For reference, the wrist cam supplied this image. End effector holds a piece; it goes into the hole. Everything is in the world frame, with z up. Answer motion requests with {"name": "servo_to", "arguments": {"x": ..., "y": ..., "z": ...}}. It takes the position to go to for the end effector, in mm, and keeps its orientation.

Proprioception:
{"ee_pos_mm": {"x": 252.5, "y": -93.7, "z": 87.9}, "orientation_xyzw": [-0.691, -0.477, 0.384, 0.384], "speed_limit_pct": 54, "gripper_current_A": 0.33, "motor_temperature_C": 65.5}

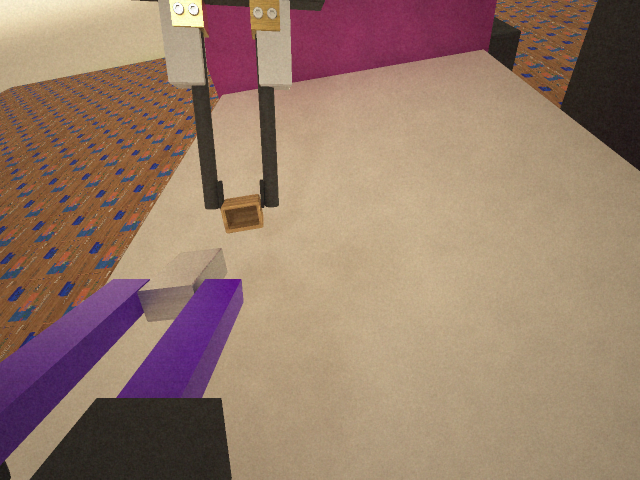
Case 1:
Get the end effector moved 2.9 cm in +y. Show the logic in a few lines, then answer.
Now at {"x": 252.5, "y": -93.7, "z": 87.9}
Move by {"x": 0.0, "y": 29.0, "z": 0.0}
x: 252.5 + 0.0 = 252.5
y: -93.7 + 29.0 = -64.7
z: 87.9 + 0.0 = 87.9
Final answer: {"name": "servo_to", "arguments": {"x": 252.5, "y": -64.7, "z": 87.9}}
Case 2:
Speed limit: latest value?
54%
